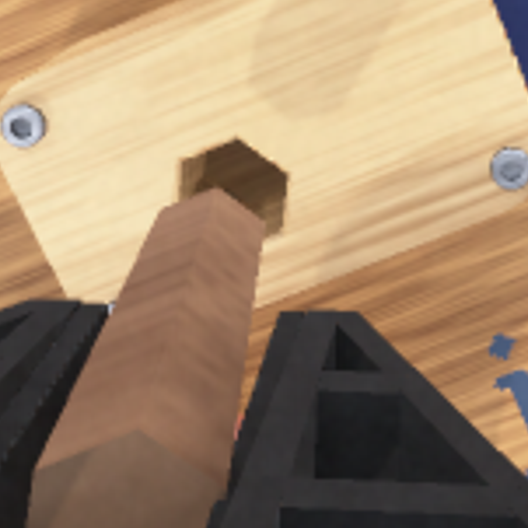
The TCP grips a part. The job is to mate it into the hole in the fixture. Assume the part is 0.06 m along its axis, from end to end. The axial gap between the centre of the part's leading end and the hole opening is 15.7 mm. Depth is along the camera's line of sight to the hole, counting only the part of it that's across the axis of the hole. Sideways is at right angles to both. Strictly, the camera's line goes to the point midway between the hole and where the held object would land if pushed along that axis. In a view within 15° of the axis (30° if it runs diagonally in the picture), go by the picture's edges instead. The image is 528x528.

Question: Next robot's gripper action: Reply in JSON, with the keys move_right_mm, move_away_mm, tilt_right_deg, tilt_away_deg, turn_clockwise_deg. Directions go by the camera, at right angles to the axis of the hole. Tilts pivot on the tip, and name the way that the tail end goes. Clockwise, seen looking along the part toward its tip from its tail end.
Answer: {"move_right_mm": -0.1, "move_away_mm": -0.1, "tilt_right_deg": -3, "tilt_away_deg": 7, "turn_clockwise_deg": -2}
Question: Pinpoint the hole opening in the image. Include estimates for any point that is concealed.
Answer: (231, 198)
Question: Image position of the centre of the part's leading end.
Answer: (208, 245)
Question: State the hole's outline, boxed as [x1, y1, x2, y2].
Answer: [175, 142, 287, 253]
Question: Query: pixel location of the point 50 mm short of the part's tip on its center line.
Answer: (146, 455)
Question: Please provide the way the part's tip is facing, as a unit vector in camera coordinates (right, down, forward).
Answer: [-0.12, -0.13, 0.98]
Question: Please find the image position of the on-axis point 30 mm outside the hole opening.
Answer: (182, 297)
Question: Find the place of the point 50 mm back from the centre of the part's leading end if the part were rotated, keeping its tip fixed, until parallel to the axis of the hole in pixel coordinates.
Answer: (79, 505)
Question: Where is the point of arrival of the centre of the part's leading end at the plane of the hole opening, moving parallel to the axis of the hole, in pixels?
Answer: (231, 198)
